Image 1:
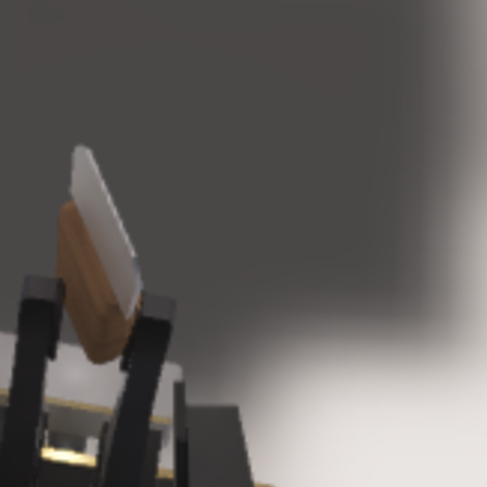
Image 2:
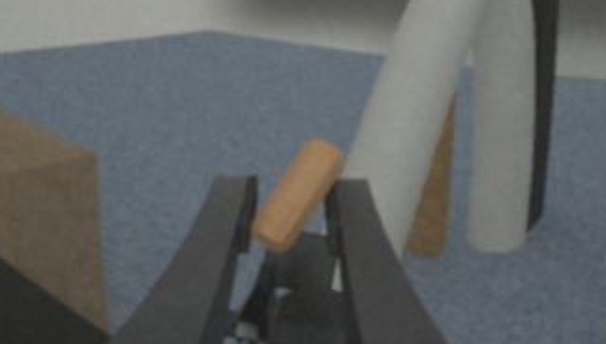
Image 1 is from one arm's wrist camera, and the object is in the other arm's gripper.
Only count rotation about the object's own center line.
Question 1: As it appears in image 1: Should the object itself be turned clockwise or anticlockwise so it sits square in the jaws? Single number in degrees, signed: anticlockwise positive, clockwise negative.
-32
